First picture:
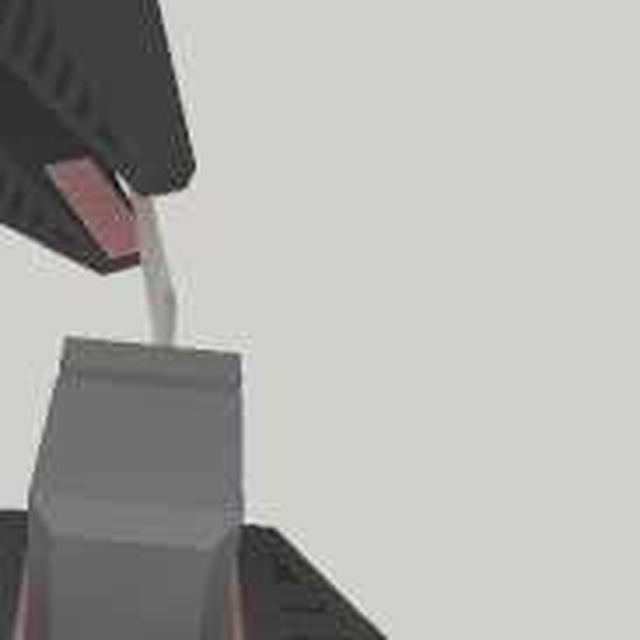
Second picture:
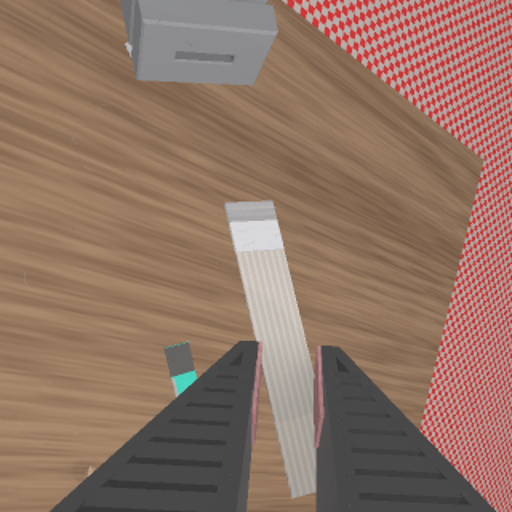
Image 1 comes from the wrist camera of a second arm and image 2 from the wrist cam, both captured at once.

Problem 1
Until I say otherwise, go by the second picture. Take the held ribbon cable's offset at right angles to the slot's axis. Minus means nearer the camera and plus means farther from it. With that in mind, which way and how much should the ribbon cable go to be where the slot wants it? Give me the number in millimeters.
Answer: -3 mm

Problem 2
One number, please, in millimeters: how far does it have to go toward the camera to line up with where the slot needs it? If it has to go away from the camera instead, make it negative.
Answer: +3 mm

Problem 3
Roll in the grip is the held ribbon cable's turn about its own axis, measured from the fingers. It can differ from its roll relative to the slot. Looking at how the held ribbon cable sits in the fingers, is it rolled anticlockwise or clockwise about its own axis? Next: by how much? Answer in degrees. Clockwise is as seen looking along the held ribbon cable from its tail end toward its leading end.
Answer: Clockwise, 17 degrees

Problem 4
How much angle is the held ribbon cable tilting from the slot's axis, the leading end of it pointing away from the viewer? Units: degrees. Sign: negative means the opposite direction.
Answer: 9

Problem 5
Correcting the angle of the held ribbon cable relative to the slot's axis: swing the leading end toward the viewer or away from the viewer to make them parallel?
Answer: Toward

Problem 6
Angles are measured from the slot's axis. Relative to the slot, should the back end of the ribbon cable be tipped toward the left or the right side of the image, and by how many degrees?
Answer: Toward the left side, 2 degrees

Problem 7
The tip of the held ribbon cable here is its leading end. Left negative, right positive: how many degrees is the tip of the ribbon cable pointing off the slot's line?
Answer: -2°

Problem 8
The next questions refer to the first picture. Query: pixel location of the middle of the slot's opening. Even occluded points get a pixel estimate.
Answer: [143, 455]

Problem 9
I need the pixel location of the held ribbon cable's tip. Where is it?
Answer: [168, 344]

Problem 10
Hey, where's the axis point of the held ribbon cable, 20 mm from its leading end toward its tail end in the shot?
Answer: [152, 259]

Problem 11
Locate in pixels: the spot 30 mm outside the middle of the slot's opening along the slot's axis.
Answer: [160, 301]

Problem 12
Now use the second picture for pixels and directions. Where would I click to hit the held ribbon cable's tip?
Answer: [248, 202]

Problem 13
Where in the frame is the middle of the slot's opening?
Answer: [205, 58]

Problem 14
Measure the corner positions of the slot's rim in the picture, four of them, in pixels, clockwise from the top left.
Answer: [177, 52], [235, 56], [232, 64], [175, 60]

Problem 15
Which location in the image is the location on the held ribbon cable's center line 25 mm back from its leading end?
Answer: [277, 326]

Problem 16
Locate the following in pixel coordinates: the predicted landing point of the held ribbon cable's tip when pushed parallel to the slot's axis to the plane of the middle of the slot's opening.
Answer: [220, 64]

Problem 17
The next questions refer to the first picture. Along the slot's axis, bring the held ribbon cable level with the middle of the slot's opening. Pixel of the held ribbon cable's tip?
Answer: [156, 484]

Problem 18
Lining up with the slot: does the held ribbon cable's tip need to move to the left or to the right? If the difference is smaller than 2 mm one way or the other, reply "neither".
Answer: neither

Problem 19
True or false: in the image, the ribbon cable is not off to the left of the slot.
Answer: True

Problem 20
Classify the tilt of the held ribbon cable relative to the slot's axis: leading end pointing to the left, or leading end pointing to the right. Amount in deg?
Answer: Right, 9 degrees
